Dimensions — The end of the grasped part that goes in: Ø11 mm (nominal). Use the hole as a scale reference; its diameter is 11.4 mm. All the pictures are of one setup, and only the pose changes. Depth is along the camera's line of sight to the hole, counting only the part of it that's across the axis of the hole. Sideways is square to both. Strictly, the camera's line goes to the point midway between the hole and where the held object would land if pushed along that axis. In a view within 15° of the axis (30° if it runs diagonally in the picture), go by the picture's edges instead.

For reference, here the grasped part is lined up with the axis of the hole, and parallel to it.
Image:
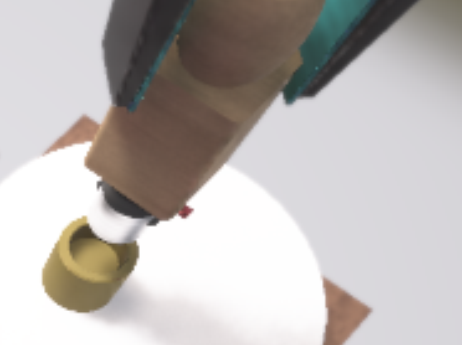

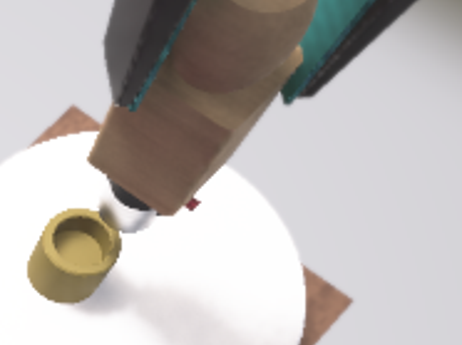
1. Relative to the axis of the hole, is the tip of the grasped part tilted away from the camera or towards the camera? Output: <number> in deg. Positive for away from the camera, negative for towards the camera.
5
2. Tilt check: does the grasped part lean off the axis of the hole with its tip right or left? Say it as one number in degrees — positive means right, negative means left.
2
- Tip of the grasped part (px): (127, 208)
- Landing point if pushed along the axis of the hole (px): (106, 239)
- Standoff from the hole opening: 11.0 mm

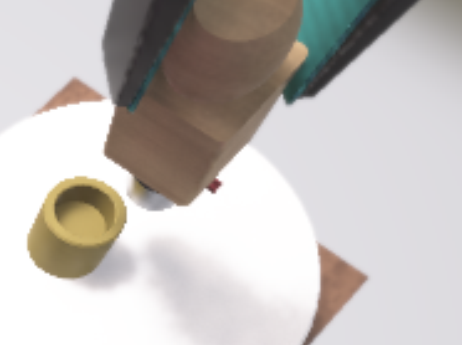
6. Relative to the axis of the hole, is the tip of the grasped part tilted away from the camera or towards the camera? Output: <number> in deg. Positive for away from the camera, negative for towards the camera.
16
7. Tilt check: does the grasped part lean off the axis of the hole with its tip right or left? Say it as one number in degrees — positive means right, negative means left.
5
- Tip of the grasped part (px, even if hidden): (156, 184)
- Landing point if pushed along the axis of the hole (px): (149, 194)
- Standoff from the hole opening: 3.3 mm

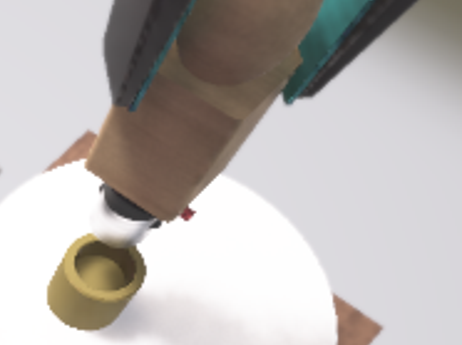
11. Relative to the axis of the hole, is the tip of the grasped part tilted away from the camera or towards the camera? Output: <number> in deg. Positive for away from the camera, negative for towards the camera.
-1
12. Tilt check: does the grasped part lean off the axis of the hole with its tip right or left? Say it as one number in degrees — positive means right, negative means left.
1
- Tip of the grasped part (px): (118, 224)
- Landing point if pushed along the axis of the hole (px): (103, 249)
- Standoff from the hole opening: 8.3 mm

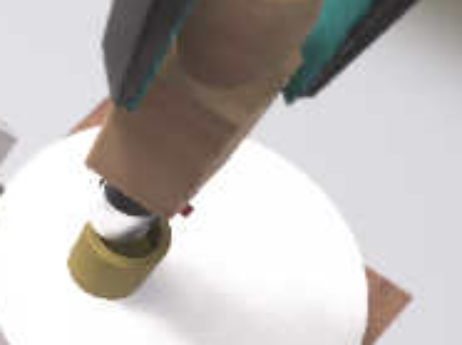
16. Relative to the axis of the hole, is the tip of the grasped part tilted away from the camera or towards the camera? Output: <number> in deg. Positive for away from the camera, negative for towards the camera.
1
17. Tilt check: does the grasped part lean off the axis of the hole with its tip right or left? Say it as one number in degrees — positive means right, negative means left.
0
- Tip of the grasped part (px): (119, 217)
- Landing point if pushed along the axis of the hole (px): (114, 224)
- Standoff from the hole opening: 2.2 mm

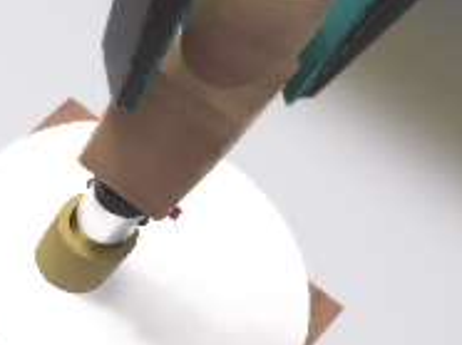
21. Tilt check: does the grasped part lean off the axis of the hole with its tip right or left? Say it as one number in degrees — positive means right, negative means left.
2
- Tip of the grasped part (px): (104, 219)
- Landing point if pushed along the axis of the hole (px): (96, 230)
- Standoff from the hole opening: 3.7 mm

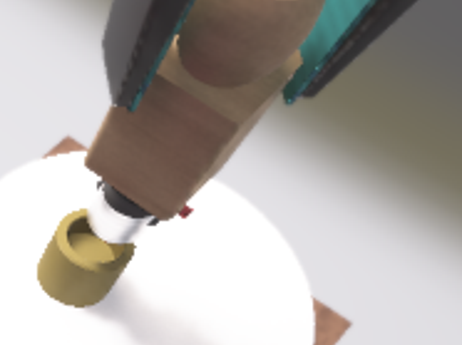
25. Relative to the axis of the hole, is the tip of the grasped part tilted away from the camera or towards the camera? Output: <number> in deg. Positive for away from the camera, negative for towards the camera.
7
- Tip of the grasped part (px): (116, 219)
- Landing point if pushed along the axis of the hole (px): (98, 248)
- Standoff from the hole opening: 8.4 mm

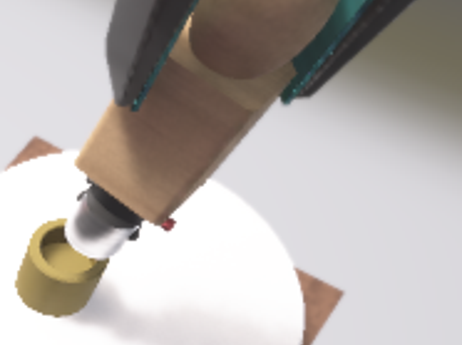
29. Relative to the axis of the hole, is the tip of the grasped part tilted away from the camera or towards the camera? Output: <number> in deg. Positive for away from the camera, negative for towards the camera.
-6
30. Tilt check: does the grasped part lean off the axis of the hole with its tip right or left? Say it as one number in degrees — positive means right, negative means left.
-8
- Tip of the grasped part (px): (93, 236)
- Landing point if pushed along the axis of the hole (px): (78, 266)
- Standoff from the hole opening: 9.0 mm
